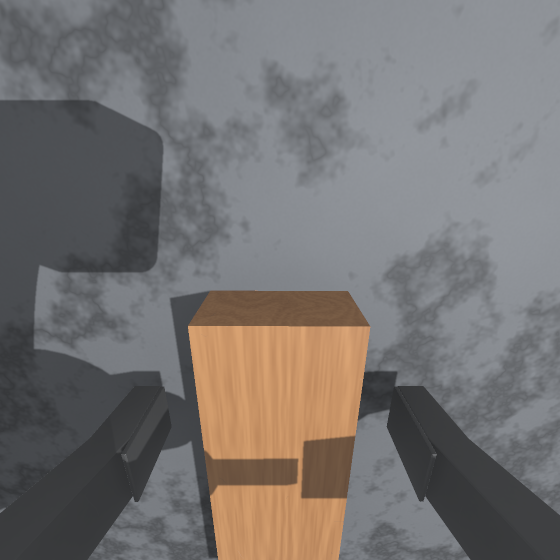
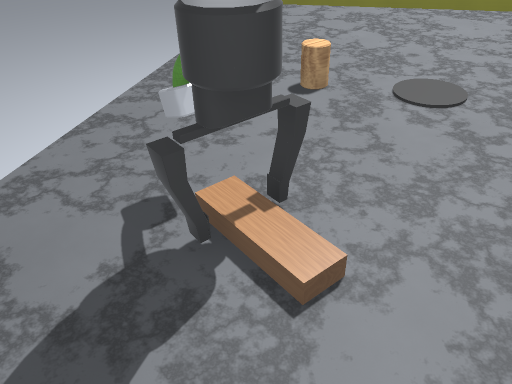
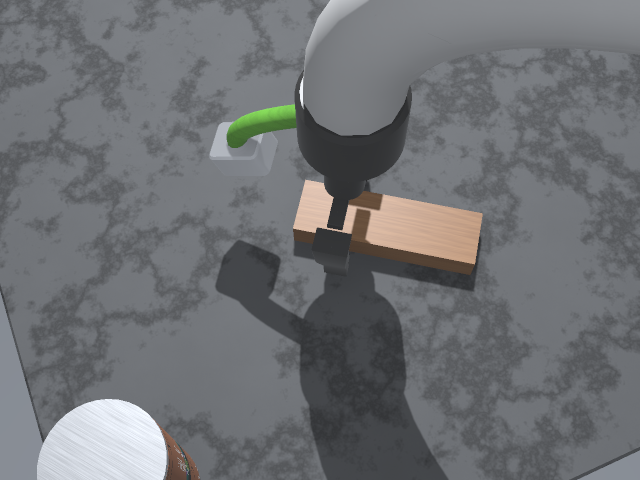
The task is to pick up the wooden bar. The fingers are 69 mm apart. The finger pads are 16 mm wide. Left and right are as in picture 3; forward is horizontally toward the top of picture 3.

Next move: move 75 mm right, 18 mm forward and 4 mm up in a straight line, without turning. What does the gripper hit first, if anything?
The wooden bar
